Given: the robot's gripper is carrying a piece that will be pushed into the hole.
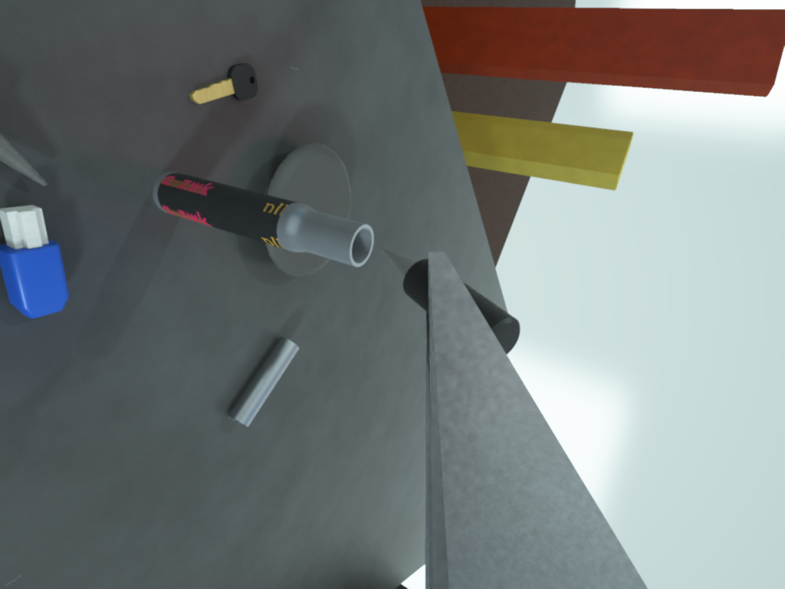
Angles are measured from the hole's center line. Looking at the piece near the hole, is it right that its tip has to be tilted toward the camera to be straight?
Yes
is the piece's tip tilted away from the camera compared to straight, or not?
yes
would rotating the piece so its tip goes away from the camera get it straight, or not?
no
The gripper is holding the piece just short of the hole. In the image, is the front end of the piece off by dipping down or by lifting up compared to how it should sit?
up
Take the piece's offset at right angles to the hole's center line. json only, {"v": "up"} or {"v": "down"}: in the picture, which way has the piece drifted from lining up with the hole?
{"v": "up"}
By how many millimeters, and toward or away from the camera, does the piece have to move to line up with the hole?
7.4 mm away from the camera.
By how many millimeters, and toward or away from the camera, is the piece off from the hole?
7.4 mm toward the camera.
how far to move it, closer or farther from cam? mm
farther, 7.4 mm
